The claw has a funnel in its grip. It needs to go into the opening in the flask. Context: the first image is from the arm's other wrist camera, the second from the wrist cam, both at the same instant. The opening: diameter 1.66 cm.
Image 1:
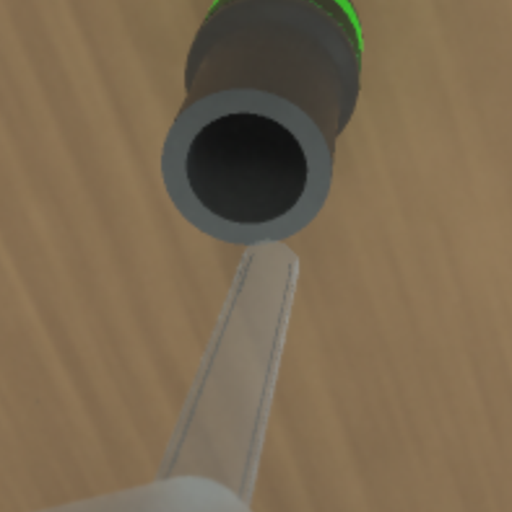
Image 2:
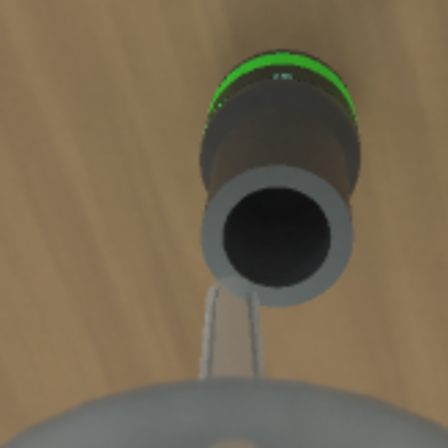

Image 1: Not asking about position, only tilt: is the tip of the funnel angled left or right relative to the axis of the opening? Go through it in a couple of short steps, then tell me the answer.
Tip at (270, 265)
30 mm back along its center line: (223, 422)
If it were straight, that would be at (239, 417)
The difference has a component of 15.0 px left
At about 10.93 px/mm, that's 15.0 / 10.93 = 1.4 mm
Its tail end leans asin(1.4 / 30) = 3° that way, so its tip points right
Answer: right

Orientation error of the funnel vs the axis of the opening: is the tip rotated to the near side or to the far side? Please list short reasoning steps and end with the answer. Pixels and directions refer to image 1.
If it were straight, the funnel would be seen about 28° from end-on
It's seen about 30° from end-on
Its tail end leans 30 - 28 = 2° to the far side, so its tip points to the near side
Answer: near side

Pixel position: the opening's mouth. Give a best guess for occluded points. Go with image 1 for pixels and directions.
(246, 169)

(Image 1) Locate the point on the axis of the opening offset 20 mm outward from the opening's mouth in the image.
(228, 234)

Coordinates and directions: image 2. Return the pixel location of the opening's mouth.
(276, 238)

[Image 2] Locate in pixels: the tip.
(232, 299)

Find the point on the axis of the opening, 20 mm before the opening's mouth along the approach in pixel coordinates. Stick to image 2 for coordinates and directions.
(274, 291)

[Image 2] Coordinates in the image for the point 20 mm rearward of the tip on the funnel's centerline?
(232, 367)

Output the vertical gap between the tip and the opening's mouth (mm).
25.6 mm

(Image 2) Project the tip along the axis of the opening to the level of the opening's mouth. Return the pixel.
(240, 229)

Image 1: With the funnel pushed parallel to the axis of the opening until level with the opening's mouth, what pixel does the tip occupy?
(287, 177)

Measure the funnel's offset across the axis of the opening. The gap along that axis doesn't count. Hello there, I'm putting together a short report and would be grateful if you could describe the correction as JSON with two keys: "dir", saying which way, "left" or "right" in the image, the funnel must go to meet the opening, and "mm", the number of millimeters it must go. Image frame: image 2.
{"dir": "right", "mm": 5.6}

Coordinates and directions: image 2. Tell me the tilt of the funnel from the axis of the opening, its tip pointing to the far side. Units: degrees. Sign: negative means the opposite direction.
1
